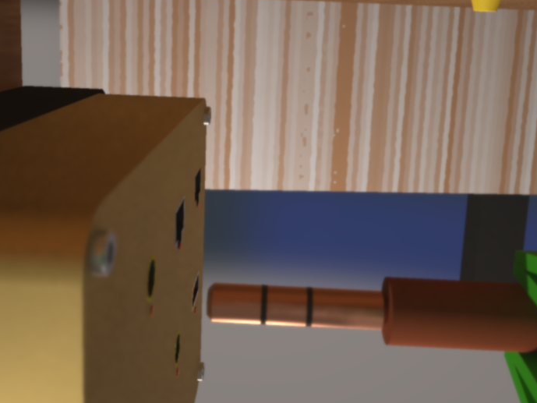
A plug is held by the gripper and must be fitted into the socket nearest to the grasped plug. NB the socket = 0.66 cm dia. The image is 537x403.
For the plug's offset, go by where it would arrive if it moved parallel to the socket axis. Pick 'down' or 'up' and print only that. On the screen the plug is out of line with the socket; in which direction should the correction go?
up

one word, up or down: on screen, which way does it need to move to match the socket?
up

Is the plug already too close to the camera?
Yes

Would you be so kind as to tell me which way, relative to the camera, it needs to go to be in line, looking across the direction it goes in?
Away from the camera

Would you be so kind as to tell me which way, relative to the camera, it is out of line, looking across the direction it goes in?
Toward the camera
